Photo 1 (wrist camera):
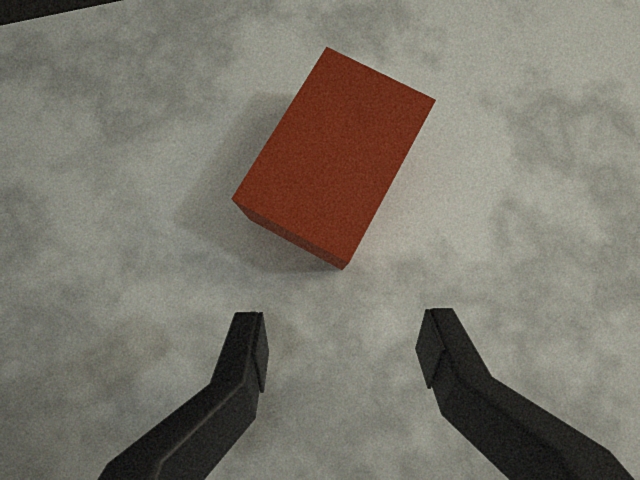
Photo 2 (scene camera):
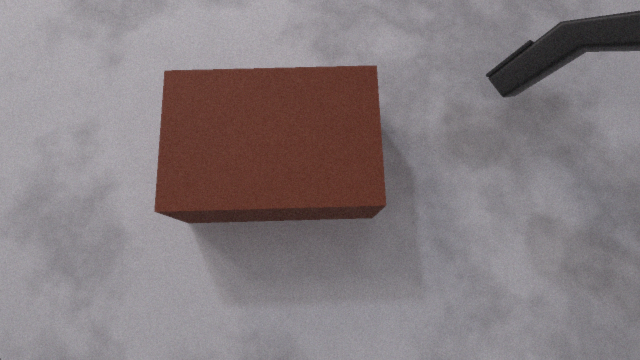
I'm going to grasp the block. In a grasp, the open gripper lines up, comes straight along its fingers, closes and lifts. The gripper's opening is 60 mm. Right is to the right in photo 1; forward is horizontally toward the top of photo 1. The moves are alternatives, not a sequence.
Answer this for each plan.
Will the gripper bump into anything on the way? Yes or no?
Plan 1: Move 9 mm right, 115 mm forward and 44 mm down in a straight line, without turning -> Yes
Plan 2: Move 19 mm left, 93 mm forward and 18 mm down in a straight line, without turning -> Yes
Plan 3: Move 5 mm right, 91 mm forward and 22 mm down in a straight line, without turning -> Yes
